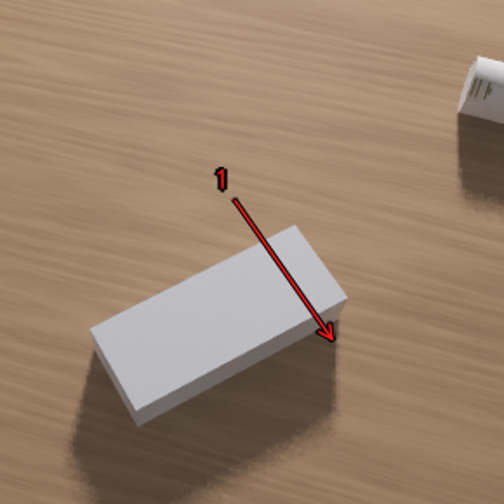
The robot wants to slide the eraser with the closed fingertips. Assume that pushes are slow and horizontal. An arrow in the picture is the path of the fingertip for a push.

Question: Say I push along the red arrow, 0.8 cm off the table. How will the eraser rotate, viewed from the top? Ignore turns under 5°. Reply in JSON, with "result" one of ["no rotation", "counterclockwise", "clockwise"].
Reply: {"result": "clockwise"}
